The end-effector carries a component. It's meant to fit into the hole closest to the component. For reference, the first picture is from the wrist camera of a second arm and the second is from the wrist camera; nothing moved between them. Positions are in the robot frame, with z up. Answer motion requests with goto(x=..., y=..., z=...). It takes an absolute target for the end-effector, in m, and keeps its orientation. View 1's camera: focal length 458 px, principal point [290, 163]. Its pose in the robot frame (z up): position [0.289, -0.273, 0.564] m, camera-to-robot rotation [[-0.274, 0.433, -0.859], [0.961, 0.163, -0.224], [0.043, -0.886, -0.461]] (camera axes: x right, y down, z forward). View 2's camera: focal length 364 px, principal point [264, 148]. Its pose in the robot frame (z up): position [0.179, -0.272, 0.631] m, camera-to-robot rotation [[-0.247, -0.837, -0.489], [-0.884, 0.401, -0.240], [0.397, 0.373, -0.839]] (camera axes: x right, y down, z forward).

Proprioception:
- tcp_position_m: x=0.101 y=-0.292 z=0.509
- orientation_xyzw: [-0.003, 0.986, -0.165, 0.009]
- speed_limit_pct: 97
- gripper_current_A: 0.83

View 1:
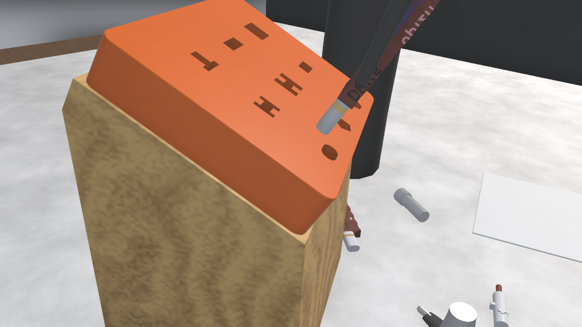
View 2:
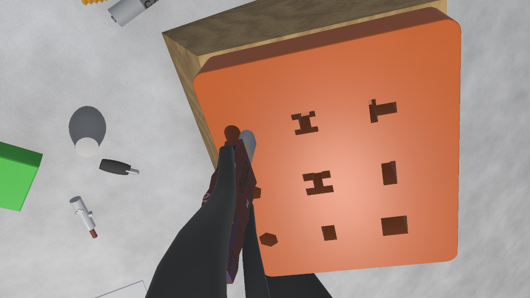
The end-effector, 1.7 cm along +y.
goto(x=0.101, y=-0.275, z=0.509)
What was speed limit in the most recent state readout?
97%
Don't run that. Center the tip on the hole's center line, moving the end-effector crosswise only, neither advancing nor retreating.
goto(x=0.100, y=-0.284, z=0.504)
